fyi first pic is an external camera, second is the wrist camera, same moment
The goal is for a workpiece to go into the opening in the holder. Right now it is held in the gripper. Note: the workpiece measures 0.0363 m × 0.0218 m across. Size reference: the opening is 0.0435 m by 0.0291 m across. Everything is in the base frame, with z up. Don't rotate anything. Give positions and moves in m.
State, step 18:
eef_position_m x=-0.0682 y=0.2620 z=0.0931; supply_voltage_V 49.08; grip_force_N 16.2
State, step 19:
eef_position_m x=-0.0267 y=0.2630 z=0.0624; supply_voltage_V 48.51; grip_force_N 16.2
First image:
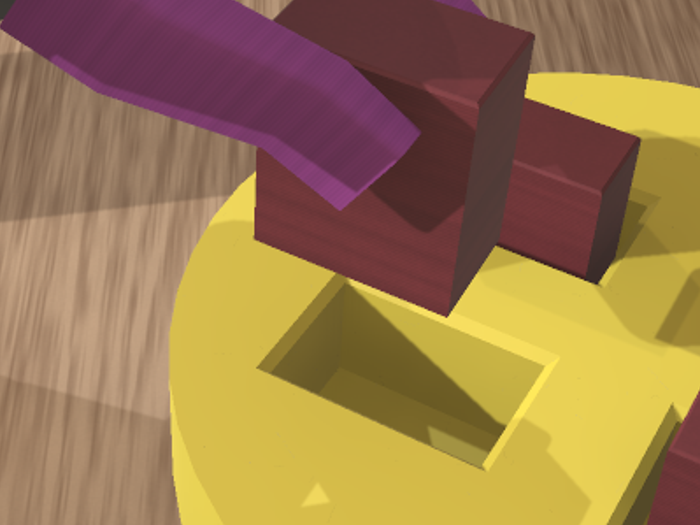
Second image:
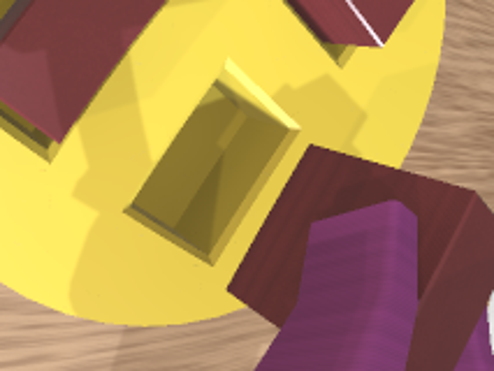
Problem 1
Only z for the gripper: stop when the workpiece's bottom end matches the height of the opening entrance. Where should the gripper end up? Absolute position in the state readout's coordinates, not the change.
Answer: x=-0.0267 y=0.2630 z=0.0293

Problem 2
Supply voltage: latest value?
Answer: 48.51 V

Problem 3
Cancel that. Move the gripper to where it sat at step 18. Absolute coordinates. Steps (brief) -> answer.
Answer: Now at x=-0.0267 y=0.2630 z=0.0624
Move by x=-0.0415 y=-0.0010 z=0.0307
x: -0.0267 - 0.0415 = -0.0682
y: 0.2630 - 0.0010 = 0.2620
z: 0.0624 + 0.0307 = 0.0931
So: x=-0.0682 y=0.2620 z=0.0931
